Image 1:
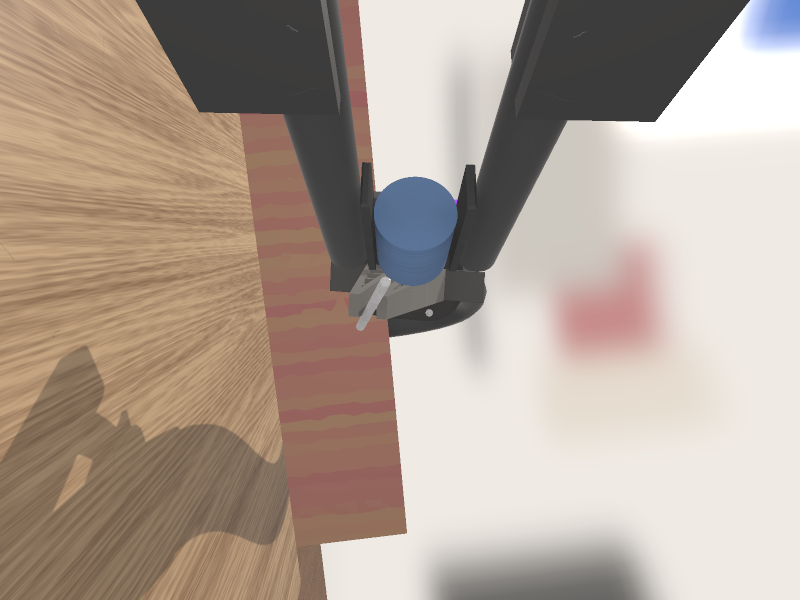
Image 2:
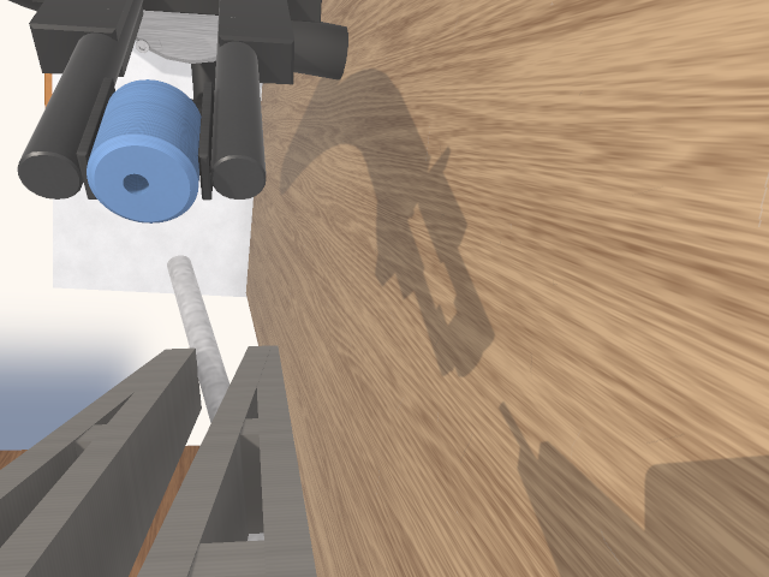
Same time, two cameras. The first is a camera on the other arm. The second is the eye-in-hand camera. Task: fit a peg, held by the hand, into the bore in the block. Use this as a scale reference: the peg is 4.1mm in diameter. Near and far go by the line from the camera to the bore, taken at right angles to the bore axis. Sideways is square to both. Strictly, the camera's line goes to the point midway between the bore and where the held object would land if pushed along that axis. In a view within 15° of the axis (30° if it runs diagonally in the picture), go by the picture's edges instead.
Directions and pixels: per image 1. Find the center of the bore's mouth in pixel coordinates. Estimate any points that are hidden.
(416,254)
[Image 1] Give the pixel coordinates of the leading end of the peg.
(385,281)
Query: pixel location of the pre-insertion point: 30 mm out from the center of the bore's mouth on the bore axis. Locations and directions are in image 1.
(412,288)
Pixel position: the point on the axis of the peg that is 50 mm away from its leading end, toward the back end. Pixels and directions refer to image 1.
(361,324)
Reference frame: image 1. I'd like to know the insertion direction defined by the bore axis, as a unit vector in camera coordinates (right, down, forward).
[0.01, -0.32, -0.95]
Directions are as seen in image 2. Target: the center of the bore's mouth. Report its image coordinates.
(136,184)
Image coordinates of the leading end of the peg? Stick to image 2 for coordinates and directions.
(178,262)
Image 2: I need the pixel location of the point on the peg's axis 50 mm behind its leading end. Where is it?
(258,529)
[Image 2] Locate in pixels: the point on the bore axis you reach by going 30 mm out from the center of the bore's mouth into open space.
(115,281)
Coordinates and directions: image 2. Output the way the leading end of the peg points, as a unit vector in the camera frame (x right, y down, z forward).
[-0.41, -0.70, 0.59]
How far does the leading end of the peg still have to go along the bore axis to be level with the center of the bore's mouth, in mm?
26.8 mm
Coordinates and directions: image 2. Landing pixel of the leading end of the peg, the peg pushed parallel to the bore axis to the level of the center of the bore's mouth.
(187,179)
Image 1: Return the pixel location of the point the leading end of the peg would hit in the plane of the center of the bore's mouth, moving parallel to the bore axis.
(384,250)
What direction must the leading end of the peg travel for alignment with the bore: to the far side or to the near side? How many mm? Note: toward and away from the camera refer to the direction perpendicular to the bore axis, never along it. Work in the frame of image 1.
near side, 1.2 mm
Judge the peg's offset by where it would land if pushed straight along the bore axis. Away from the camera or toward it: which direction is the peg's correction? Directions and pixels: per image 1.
Toward the camera.
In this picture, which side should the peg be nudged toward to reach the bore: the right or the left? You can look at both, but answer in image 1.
It should be nudged toward the right.
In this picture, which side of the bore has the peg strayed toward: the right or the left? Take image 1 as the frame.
It has strayed toward the left.
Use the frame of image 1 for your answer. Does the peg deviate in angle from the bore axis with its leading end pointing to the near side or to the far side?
far side
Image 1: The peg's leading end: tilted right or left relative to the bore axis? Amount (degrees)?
right, 14 degrees
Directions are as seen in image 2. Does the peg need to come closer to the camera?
No.
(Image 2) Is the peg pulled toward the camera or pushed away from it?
pulled
